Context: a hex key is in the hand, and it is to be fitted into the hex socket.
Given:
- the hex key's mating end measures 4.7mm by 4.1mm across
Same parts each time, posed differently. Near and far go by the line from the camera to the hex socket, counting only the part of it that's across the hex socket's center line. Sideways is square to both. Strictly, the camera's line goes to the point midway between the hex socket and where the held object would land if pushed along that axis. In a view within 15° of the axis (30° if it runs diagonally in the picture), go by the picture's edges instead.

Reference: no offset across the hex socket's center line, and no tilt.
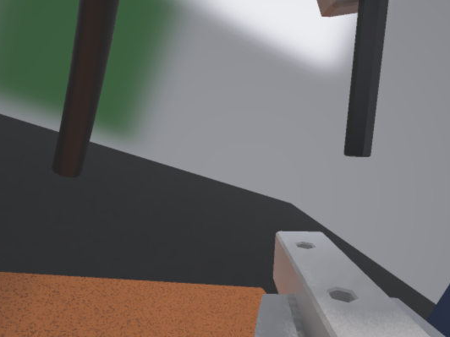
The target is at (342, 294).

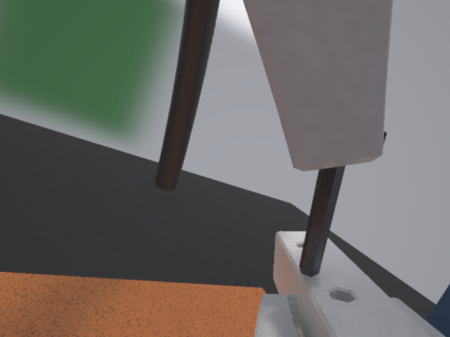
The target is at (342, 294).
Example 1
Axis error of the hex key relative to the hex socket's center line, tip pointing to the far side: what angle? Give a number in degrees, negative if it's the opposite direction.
15

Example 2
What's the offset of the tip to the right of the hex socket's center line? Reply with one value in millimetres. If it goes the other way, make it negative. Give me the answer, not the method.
-7.3

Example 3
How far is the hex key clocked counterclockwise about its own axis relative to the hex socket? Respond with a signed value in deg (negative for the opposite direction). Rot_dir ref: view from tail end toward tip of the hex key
0
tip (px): (308, 270)
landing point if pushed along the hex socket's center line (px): (308, 273)
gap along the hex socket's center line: 0.7 mm

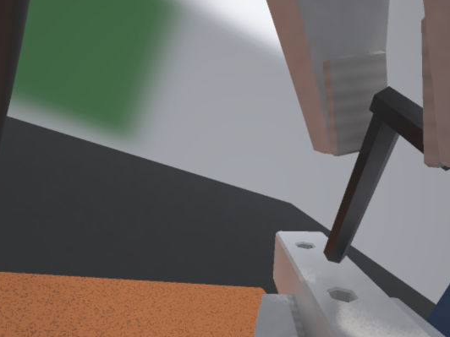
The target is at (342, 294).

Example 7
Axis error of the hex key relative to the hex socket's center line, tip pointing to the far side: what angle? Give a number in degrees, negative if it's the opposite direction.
29

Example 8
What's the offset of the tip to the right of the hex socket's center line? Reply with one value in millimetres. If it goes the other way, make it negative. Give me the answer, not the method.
-2.4

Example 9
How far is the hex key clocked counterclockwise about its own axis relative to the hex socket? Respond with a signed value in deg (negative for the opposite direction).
13
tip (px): (333, 255)
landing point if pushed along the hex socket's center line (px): (331, 278)
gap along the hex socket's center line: 5.4 mm

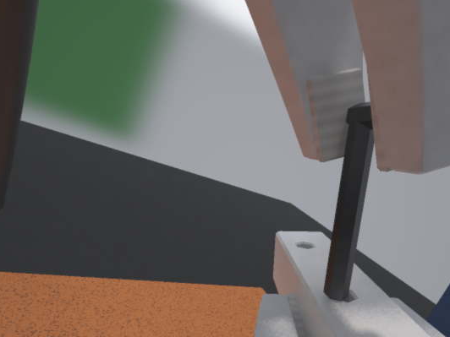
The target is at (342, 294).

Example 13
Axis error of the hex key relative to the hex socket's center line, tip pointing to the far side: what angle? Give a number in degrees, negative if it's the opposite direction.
-1

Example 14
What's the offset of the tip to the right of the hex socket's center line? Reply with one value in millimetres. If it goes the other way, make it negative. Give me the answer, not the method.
-1.2

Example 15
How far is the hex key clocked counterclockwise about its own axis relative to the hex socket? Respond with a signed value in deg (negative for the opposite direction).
9
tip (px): (335, 295)
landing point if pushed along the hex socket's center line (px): (335, 297)
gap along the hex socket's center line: 0.3 mm

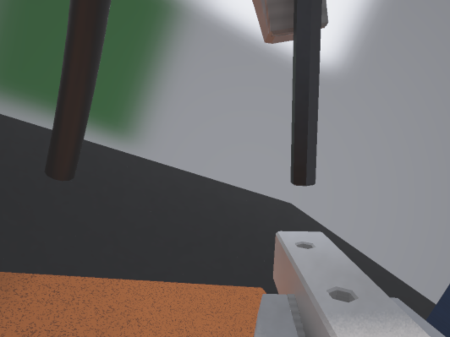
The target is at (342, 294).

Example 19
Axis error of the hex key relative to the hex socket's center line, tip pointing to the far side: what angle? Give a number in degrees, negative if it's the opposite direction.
2

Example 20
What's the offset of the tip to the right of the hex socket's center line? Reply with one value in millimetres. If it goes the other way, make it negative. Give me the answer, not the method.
-9.1

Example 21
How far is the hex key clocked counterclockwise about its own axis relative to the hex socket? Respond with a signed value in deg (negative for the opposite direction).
0
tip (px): (302, 184)
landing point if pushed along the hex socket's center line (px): (294, 293)
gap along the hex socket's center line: 21.9 mm

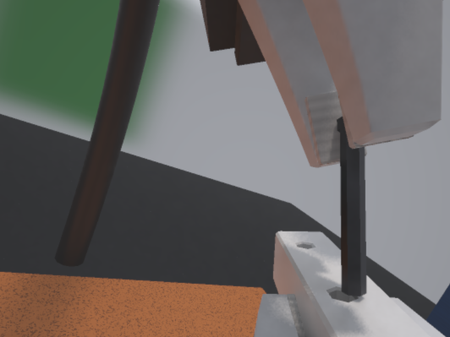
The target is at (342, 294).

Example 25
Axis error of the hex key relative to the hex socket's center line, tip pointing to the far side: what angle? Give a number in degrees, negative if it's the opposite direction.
-13

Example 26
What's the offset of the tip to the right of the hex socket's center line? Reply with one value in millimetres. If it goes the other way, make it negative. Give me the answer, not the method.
2.2

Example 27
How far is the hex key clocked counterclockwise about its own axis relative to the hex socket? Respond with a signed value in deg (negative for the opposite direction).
9
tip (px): (353, 293)
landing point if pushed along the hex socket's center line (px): (353, 296)
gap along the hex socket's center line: 0.6 mm

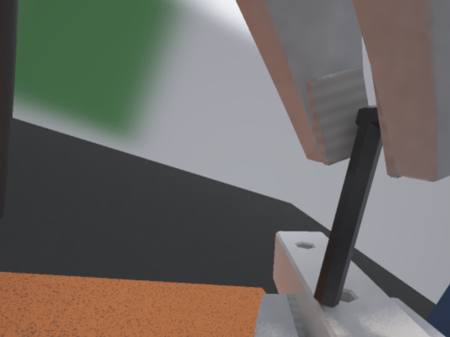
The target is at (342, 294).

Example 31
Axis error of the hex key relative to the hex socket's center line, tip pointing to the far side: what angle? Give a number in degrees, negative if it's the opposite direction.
-7

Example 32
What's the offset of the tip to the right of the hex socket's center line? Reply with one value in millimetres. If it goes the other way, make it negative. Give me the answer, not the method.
-2.8

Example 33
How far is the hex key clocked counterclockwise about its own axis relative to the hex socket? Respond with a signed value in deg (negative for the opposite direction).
15
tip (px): (325, 301)
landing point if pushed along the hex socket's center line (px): (325, 304)
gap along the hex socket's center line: 0.5 mm

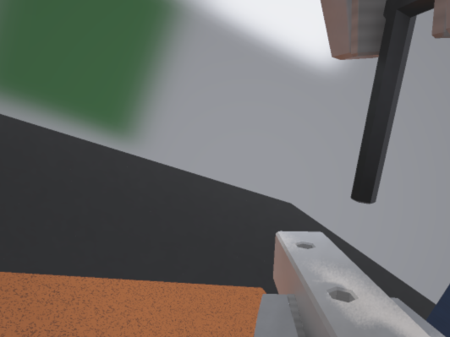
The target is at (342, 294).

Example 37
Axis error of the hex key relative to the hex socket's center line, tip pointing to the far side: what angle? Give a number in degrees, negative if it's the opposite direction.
2

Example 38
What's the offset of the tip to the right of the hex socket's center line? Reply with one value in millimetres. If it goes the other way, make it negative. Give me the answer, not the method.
1.9

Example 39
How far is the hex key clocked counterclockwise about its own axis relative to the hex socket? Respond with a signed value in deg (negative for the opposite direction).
10
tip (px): (362, 201)
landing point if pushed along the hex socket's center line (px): (352, 288)
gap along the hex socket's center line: 18.7 mm
